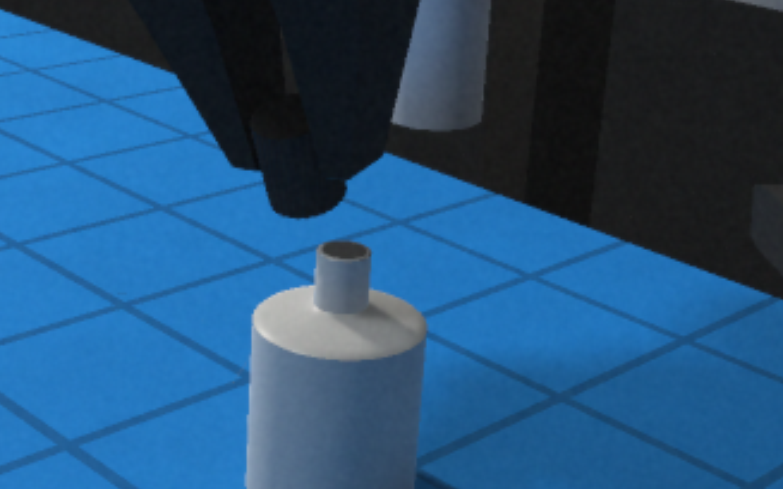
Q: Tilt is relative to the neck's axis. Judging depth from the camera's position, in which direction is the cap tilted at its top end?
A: Toward the camera's position
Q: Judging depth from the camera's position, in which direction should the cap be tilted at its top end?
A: Away from the camera's position
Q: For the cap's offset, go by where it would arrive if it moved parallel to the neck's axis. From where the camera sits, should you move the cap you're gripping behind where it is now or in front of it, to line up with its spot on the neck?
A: In front
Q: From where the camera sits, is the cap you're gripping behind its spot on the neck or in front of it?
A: Behind
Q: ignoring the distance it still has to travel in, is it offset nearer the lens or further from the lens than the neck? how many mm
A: further from the lens, 11 mm
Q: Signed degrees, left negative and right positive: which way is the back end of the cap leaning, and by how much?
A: -13°
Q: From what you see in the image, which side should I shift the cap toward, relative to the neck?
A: The right
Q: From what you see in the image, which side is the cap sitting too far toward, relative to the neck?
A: The left
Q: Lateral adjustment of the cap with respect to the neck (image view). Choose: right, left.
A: Right
